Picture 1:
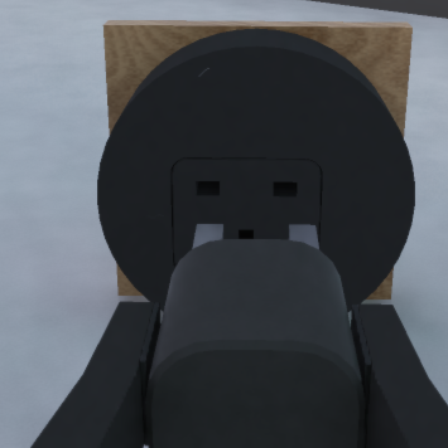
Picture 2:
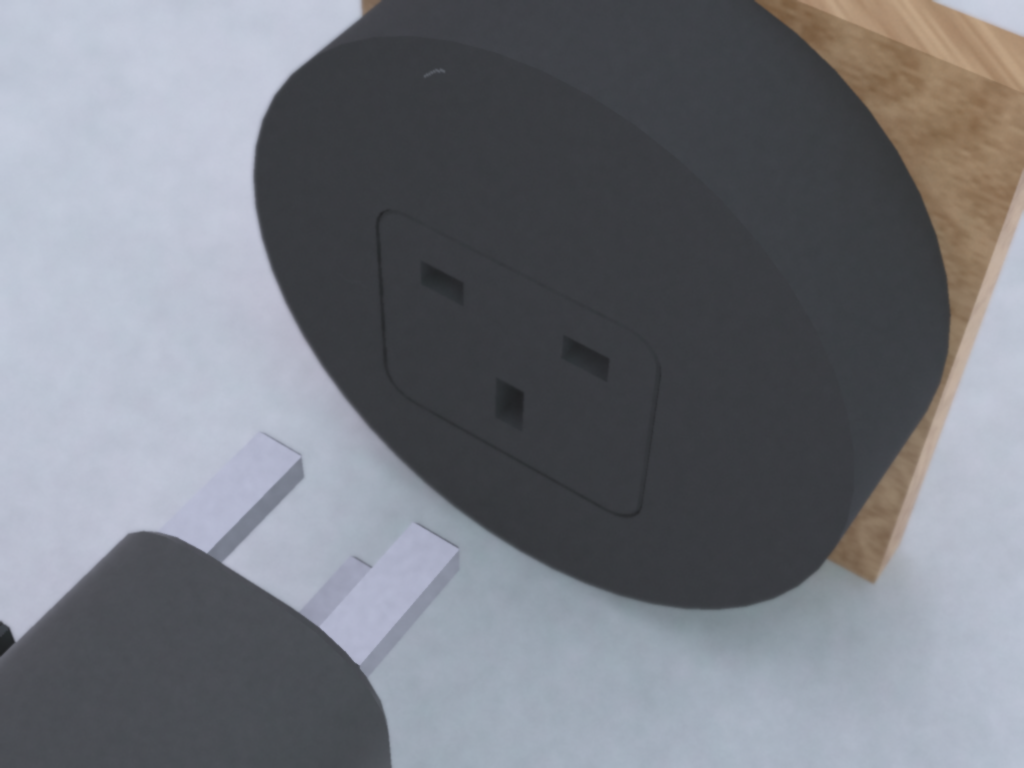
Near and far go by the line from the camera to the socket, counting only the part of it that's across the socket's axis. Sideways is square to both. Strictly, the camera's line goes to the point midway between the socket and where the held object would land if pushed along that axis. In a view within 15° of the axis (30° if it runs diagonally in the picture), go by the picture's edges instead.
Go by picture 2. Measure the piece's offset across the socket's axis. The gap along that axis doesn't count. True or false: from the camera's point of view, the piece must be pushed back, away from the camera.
True

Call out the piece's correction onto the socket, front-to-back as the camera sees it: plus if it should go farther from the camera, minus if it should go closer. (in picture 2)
+4.2 mm

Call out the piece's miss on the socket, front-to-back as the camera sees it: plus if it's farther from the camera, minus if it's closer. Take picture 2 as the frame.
-4.2 mm

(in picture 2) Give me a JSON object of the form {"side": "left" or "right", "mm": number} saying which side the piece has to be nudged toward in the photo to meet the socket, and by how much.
{"side": "left", "mm": 1.2}

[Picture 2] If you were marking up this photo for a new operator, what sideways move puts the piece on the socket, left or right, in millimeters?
Left, 1.2 mm
